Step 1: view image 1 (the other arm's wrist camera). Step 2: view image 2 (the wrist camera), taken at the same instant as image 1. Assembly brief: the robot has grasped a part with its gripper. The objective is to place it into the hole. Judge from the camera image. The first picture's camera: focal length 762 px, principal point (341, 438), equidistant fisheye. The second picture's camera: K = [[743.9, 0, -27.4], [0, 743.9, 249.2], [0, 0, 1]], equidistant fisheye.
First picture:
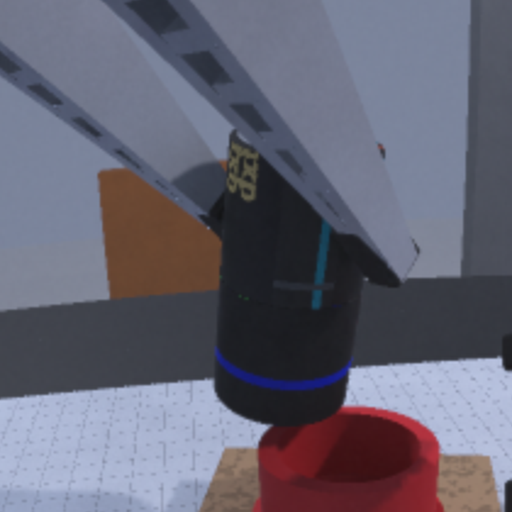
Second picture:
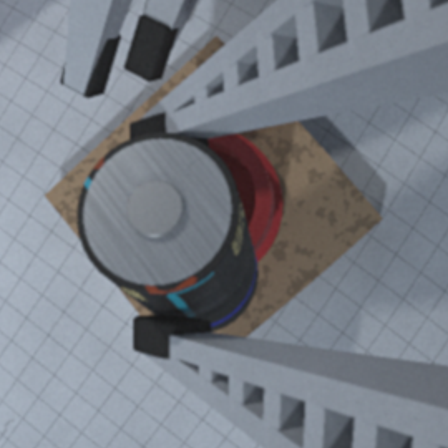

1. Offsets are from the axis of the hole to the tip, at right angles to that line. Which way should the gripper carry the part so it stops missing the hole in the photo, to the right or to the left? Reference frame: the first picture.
It should carry it to the right.
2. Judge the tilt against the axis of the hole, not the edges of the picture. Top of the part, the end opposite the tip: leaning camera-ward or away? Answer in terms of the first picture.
Camera-ward
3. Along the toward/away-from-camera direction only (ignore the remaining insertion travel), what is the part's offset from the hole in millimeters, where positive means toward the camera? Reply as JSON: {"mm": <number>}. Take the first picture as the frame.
{"mm": -11.3}
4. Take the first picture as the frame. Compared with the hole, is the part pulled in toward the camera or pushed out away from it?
Pushed out
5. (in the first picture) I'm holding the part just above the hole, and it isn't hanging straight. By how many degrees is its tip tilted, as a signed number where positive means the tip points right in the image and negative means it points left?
-7.3°
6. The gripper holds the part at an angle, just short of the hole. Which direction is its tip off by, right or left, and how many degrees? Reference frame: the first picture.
Left, 7.3 degrees
